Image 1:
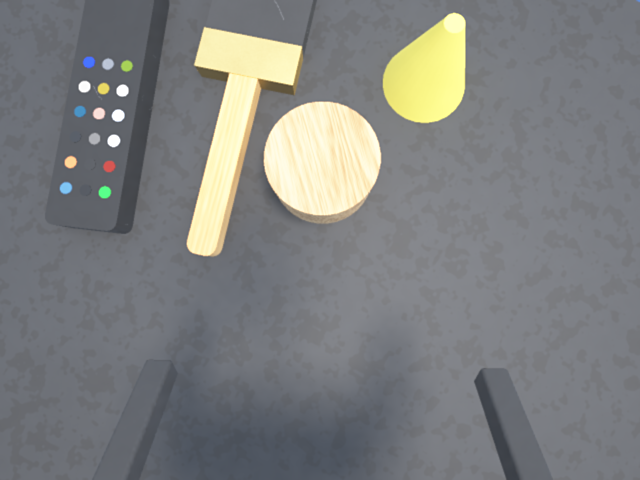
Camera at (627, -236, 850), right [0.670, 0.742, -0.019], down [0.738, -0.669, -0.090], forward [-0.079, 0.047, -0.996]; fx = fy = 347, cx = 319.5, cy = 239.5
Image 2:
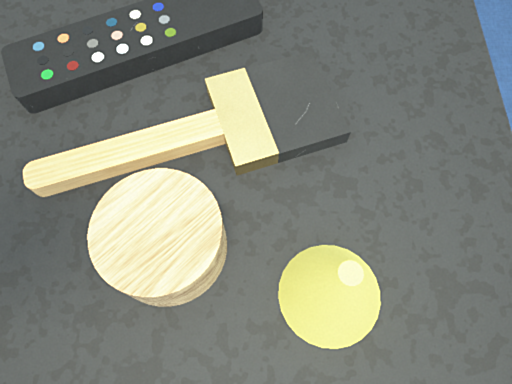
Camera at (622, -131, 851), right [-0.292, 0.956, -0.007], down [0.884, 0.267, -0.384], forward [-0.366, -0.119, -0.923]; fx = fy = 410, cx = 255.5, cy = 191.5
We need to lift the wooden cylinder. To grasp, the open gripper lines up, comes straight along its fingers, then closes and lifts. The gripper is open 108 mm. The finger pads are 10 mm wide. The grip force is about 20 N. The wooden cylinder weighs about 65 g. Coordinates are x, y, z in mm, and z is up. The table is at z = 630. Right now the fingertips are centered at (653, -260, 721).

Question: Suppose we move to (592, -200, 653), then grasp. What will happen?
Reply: It's held firmly, and lifts cleanly.

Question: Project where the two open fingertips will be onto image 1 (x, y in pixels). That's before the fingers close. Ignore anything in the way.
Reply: (239, 182) and (426, 185)

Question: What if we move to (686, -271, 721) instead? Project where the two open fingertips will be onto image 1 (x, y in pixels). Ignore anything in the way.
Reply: (210, 459) and (519, 469)

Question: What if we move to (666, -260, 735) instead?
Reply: (182, 408) and (523, 418)
